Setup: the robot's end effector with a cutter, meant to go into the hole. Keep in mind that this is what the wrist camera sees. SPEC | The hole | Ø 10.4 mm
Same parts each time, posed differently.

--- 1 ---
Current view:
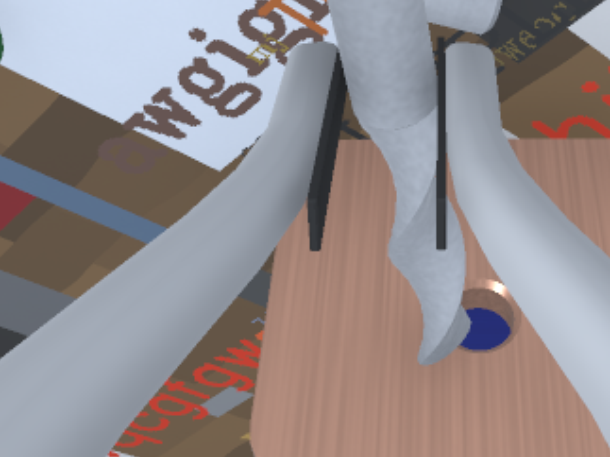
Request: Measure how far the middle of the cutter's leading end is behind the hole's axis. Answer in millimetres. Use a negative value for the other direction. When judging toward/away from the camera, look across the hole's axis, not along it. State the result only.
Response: -4.6
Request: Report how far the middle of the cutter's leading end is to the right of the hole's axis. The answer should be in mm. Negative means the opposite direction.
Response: -5.0
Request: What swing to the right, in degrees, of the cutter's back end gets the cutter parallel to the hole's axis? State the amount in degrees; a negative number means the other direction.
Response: 8
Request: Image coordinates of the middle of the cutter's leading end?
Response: [444, 340]
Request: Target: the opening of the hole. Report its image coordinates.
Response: [479, 314]
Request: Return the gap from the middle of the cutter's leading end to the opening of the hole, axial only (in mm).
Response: 0.5

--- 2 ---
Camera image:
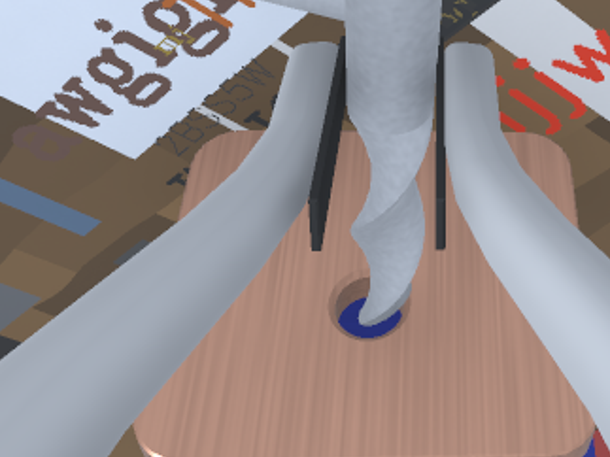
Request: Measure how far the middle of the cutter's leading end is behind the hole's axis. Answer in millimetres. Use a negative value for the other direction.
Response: -1.2
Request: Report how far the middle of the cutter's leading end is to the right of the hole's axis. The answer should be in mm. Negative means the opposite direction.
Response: 2.4
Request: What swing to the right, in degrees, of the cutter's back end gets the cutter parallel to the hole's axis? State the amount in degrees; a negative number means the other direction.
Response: -2
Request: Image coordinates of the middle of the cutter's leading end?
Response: [385, 302]
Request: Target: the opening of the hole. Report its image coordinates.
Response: [369, 303]
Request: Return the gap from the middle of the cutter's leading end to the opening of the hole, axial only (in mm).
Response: 2.1

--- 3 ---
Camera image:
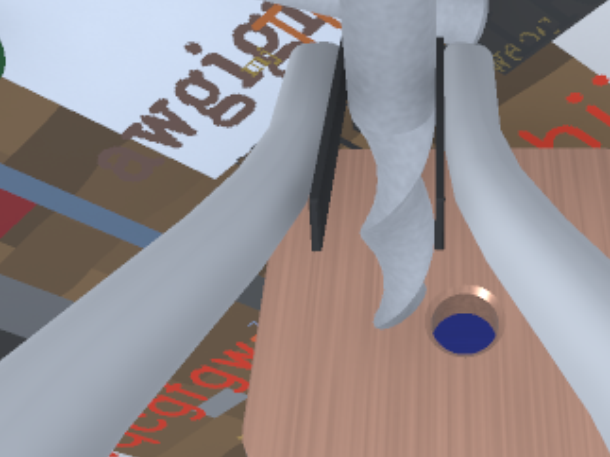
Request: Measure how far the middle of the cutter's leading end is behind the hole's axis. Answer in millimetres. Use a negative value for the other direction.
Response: 0.0
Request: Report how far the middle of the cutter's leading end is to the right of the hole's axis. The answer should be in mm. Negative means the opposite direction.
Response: -9.8
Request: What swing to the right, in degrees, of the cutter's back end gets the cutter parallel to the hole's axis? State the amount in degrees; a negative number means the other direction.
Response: 0
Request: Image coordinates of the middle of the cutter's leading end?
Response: [400, 305]
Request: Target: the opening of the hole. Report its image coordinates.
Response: [465, 319]
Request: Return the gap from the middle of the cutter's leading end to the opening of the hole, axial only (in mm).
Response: 4.6

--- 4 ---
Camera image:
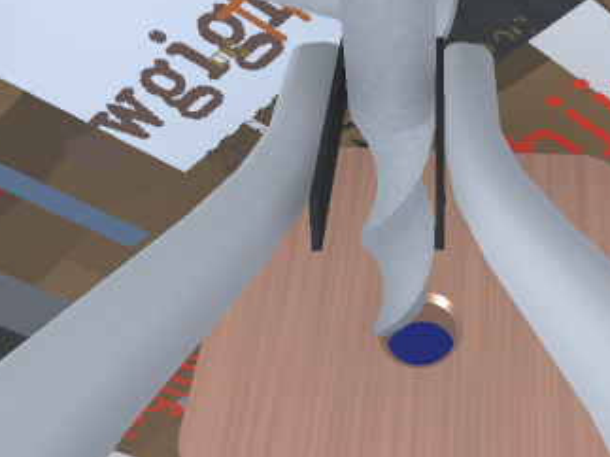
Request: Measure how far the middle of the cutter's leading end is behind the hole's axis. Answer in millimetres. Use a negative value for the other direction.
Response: 2.9
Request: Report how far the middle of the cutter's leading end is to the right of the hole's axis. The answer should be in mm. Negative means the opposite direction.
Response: -2.9
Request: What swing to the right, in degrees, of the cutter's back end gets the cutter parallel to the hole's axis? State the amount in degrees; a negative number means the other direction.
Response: 0
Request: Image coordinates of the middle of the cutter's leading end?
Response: [400, 311]
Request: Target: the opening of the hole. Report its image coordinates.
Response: [420, 329]
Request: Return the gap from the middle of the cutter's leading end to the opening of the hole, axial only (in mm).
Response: 0.2

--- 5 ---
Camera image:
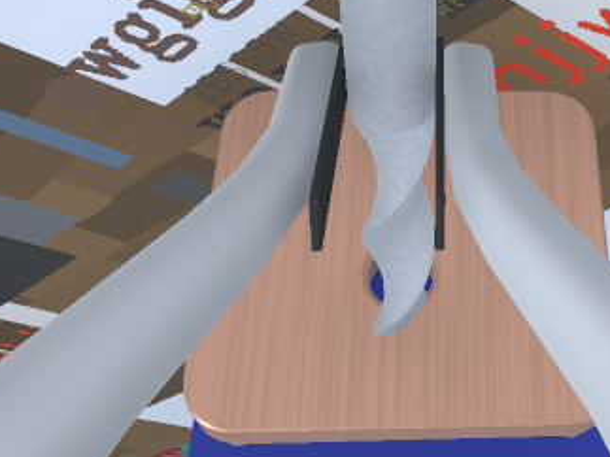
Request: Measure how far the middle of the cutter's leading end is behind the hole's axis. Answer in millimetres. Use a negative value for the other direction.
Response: -8.4
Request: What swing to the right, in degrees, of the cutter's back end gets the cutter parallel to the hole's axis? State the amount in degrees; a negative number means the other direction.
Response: -1
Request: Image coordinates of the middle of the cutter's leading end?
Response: [400, 311]
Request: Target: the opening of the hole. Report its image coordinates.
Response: [400, 272]
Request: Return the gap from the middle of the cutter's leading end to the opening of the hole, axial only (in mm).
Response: 5.6

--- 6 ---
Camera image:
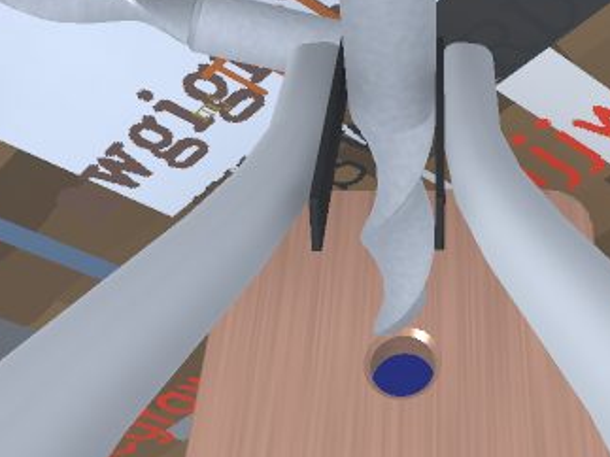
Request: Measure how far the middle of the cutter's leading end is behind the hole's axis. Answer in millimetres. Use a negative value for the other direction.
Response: 0.0
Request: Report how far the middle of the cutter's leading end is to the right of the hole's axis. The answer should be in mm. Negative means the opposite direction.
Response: 0.0
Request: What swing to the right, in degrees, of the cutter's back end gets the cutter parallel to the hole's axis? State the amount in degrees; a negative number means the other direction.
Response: 0
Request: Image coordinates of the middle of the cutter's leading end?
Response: [400, 311]
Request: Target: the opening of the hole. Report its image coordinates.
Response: [402, 362]
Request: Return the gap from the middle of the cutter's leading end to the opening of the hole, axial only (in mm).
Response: 15.1

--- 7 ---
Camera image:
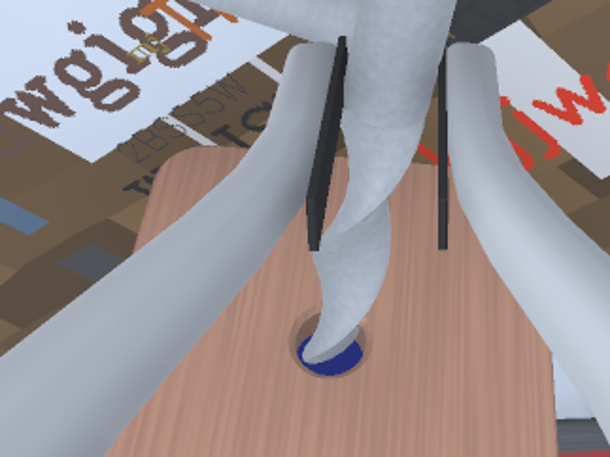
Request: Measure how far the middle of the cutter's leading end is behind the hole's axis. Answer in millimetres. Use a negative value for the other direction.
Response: -2.9
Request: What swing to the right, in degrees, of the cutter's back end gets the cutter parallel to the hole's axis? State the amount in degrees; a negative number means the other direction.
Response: -4
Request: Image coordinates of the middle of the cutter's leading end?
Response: [331, 341]
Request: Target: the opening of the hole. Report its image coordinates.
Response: [331, 339]
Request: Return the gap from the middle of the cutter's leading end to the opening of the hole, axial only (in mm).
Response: 4.9

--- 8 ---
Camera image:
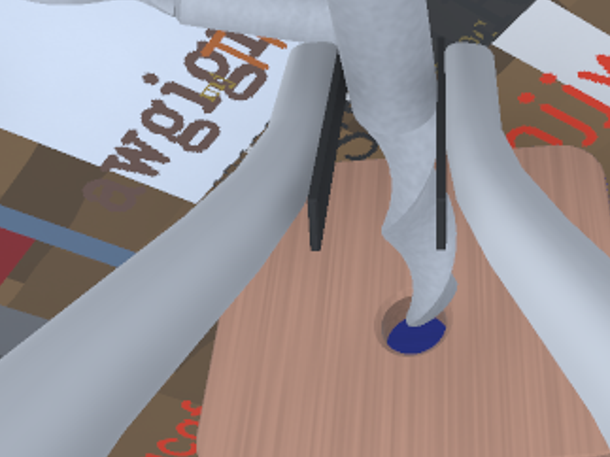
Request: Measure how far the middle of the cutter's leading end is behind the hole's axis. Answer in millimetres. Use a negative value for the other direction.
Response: -2.9
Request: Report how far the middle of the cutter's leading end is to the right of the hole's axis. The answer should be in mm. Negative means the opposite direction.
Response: 3.4
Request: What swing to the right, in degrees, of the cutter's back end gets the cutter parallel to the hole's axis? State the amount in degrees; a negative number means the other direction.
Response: -1
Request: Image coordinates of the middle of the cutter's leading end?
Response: [432, 301]
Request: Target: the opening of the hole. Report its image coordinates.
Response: [413, 320]
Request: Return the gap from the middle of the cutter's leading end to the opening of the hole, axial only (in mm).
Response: 8.2
